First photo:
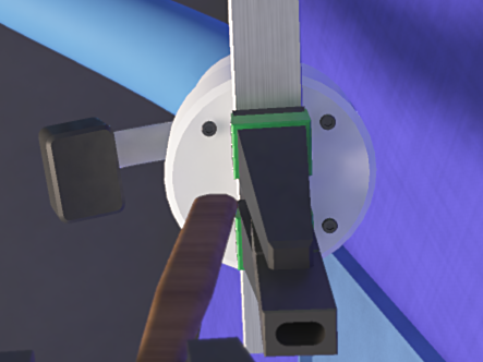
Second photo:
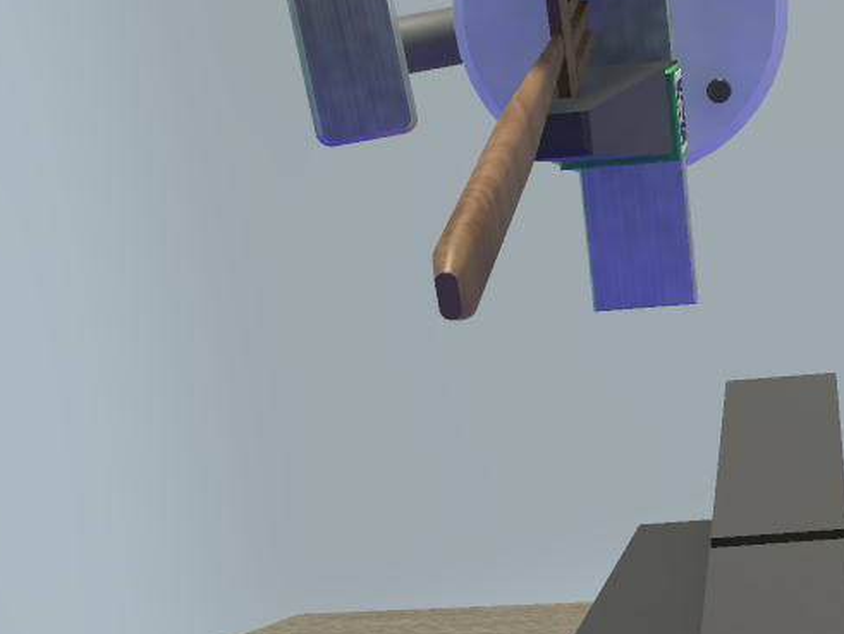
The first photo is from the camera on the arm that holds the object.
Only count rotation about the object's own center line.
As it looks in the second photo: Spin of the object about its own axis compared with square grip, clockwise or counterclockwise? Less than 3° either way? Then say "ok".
ok

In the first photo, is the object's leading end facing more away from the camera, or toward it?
away
